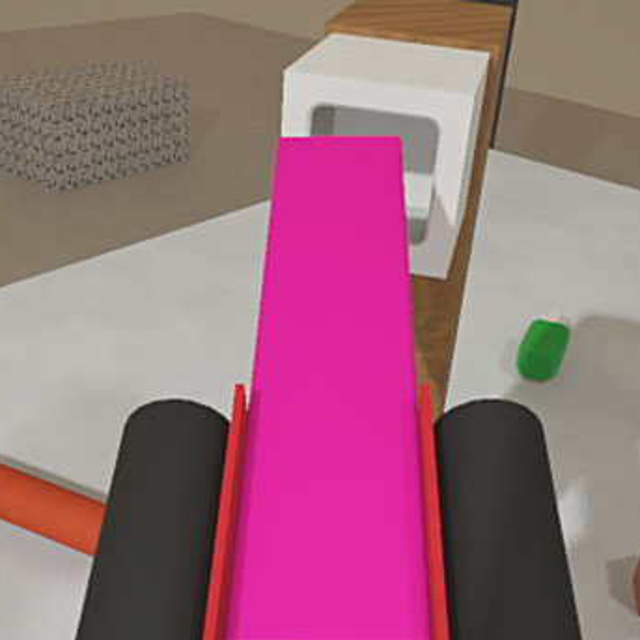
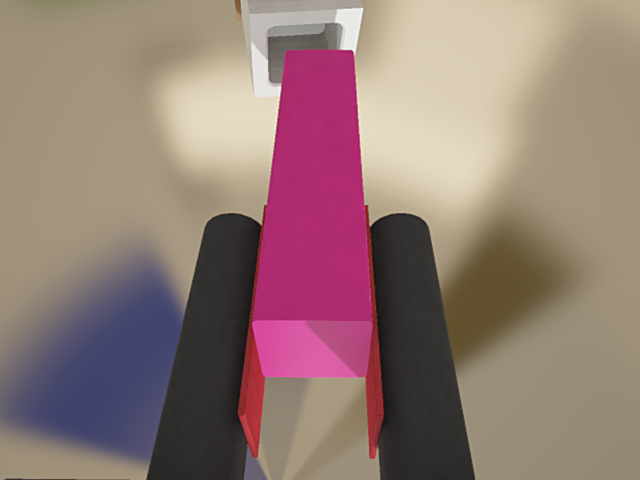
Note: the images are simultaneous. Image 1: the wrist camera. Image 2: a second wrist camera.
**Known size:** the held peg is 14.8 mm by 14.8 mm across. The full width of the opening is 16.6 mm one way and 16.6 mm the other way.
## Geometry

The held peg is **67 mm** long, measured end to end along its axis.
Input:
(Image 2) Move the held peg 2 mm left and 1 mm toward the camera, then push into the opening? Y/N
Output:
No. Tilt the held peg's tail end 8° right and 17° away from the camera, pivoting on its tip. Twist it 4° clockwise, as seen from its tail end. Then make that move, and slide it straight in.
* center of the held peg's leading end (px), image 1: (340, 191)
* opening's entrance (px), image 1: (368, 178)
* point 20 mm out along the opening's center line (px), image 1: (337, 230)
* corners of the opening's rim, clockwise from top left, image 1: (310, 104), (440, 122), (423, 249), (302, 230)
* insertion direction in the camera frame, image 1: [0.20, -0.53, 0.83]
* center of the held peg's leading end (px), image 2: (320, 81)
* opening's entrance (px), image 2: (304, 56)
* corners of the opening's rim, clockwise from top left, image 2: (267, 28), (344, 23), (336, 80), (268, 85)
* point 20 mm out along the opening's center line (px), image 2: (319, 124)
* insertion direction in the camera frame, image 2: [-0.18, -0.88, 0.44]
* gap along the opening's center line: 8 mm
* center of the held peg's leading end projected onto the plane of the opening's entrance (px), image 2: (314, 56)
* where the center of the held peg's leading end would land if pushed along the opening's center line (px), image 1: (351, 173)

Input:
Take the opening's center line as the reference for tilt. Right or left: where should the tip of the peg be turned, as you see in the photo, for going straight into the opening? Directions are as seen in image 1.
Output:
right
